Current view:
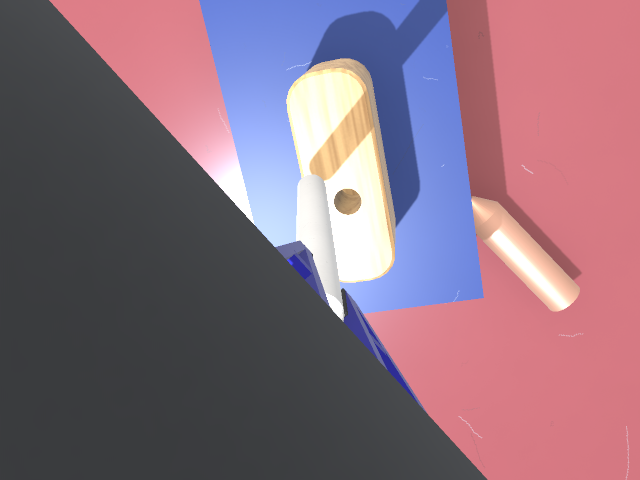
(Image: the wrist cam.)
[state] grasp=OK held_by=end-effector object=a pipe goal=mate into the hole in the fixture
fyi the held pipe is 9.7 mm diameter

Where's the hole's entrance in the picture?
(347, 201)
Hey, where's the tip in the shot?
(311, 188)
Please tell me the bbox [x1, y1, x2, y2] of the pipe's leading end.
[297, 174, 325, 201]
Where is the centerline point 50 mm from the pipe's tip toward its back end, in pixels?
(314, 232)
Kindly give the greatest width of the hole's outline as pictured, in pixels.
28 px
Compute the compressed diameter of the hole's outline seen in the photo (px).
26 px
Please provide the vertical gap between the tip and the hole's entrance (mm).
10.6 mm
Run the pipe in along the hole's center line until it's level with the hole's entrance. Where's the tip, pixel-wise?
(315, 180)
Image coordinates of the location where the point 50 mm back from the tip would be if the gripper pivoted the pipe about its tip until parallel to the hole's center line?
(289, 238)
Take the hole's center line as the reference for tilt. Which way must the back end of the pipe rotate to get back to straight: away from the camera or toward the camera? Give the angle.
Away from the camera, 4°
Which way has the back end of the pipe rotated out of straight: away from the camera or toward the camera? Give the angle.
Toward the camera, 4°
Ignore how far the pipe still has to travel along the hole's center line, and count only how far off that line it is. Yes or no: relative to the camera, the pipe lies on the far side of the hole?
No
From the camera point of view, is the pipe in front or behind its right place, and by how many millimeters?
In front, 3.9 mm
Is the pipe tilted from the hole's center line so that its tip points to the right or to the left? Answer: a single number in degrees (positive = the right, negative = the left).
-7
